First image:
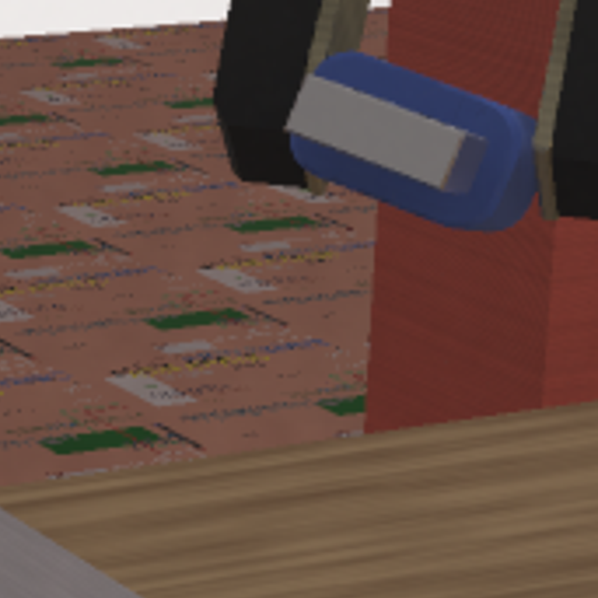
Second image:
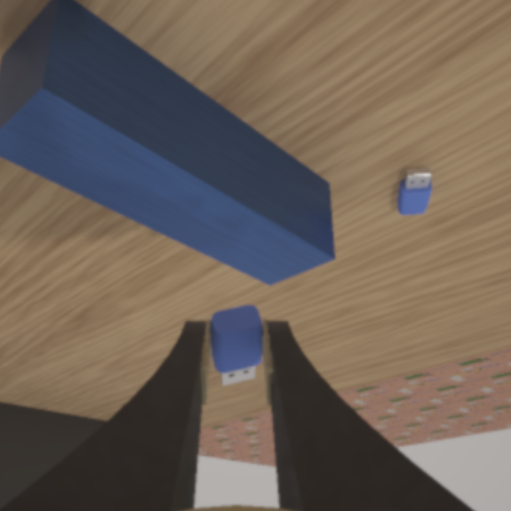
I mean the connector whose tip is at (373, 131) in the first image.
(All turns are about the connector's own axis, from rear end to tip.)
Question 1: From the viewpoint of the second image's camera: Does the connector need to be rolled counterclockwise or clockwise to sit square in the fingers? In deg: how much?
15.4 degrees clockwise

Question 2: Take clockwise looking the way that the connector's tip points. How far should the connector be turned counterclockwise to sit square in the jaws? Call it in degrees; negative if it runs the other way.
-15.4

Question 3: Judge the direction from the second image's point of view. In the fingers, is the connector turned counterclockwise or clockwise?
counterclockwise

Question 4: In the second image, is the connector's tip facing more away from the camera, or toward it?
away
